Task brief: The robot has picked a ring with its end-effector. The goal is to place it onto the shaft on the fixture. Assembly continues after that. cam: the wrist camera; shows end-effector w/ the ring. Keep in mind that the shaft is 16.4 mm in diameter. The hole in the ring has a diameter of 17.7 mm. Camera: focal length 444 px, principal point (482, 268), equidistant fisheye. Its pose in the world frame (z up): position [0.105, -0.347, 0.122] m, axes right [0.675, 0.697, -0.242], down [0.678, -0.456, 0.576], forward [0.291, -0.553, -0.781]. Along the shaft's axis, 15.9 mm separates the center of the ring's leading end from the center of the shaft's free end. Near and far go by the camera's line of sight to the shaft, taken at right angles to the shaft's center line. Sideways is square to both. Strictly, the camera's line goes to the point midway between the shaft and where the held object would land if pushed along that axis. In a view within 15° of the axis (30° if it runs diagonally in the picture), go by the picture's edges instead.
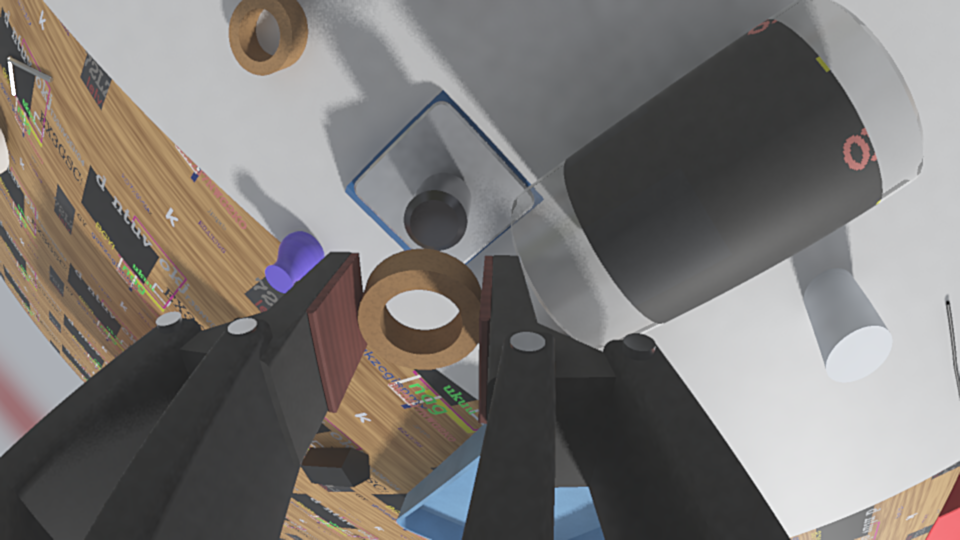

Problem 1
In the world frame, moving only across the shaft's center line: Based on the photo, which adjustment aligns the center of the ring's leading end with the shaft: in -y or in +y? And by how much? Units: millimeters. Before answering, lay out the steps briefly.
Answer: Move right ≈ -3.5 mm, along [0.89, 0.44, -0.13]
Move away from the camera ≈ -12.3 mm, along [0.46, -0.85, 0.26]
y: -3.5 × 0.44 + -12.3 × -0.85 = 8.9 mm
Final answer: 8.9 mm +y
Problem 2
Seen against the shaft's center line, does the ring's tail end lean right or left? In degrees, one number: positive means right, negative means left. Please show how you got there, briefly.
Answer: Leading end at (423, 299)
10 mm back along its center line: (420, 327)
If it were straight, that would be at (416, 322)
The difference has a component of 6.0 px right
At about 4.76 px/mm, that's 6.0 / 4.76 = 1.3 mm
Its tail end leans asin(1.3 / 10) = 7° that way, so its leading end points left
Final answer: 7
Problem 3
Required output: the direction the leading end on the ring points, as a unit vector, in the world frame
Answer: [-0.15, -0.27, -0.95]
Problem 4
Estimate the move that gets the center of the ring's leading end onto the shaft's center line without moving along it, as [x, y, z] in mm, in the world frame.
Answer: [-8.7, 9.0, -2.7]
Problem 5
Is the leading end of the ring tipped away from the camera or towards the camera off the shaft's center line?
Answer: towards
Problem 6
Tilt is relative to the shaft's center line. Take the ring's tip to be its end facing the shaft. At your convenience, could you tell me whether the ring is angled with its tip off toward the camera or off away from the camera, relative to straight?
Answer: Toward
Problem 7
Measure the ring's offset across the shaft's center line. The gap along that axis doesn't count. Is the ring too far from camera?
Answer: Yes
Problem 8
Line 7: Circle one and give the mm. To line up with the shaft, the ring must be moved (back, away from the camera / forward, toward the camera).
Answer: Forward, toward the camera, 12.3 mm
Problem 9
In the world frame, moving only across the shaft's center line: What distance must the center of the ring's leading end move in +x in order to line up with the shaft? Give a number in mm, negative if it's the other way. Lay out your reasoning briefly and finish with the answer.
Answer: Move right ≈ -3.5 mm, along [0.89, 0.44, -0.13]
Move away from the camera ≈ -12.3 mm, along [0.46, -0.85, 0.26]
x: -3.5 × 0.89 + -12.3 × 0.46 = -8.8 mm
Final answer: -8.8
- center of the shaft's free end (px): (434, 223)
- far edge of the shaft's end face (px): (426, 245)
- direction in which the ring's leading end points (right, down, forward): [-0.06, -0.53, 0.85]
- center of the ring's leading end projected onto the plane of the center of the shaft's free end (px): (432, 270)
